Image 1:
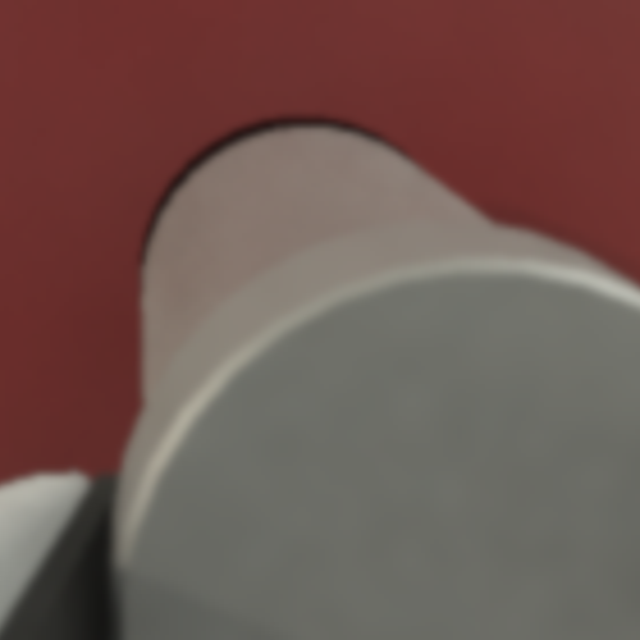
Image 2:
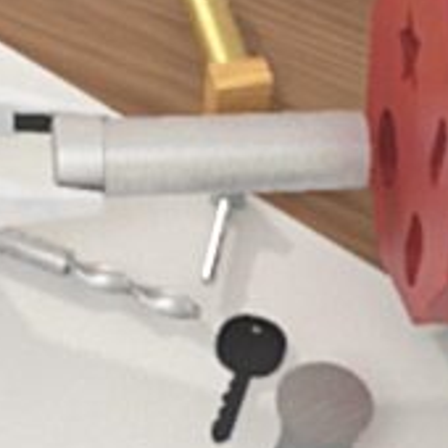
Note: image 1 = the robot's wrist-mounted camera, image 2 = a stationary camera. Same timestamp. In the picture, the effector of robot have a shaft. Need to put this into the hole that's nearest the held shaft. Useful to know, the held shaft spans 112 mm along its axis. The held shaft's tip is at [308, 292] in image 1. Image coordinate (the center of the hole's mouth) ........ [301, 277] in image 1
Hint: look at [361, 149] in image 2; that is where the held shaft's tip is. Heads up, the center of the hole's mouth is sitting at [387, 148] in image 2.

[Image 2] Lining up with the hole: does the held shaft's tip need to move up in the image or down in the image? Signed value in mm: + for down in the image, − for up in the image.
0
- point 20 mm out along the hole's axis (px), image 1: [316, 307]
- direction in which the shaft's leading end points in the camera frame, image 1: [-0.12, -0.10, 0.99]
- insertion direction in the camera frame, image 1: [-0.12, -0.10, 0.99]
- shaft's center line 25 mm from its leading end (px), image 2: [293, 151]
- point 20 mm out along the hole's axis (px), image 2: [333, 149]
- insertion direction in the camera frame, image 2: [1.00, -0.03, 0.08]
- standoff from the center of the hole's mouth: 10 mm
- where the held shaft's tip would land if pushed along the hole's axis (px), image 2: [387, 148]
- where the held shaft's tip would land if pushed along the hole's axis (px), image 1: [301, 278]
